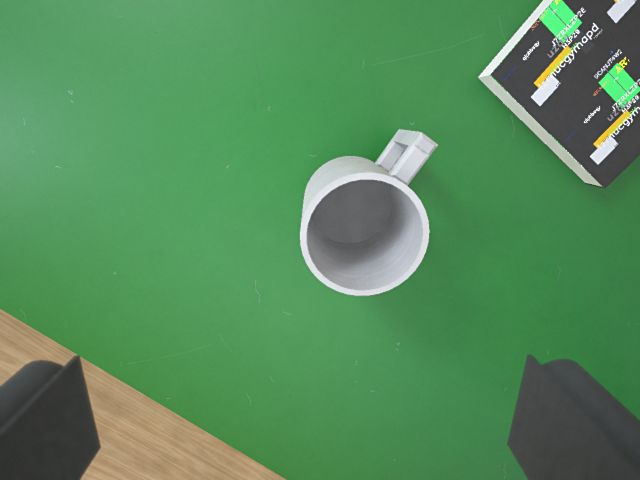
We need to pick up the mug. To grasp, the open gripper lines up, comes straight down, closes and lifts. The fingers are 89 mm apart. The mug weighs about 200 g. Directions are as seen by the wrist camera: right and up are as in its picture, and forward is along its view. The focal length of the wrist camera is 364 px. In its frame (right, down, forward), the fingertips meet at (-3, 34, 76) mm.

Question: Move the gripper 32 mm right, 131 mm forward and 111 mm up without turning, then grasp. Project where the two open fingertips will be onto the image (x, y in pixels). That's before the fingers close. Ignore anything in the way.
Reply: (292, 102) and (448, 104)

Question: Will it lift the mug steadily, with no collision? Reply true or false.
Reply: false

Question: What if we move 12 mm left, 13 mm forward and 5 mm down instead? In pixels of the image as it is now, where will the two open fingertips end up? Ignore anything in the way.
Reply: (74, 399) and (439, 397)

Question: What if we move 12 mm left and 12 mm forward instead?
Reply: (74, 380) and (443, 379)

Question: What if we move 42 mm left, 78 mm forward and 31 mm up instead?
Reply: (107, 245) and (318, 246)

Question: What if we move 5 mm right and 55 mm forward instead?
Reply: (201, 333) and (447, 333)

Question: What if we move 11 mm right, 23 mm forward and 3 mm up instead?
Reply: (186, 353) and (511, 352)

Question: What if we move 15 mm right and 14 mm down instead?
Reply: (163, 472) and (586, 468)
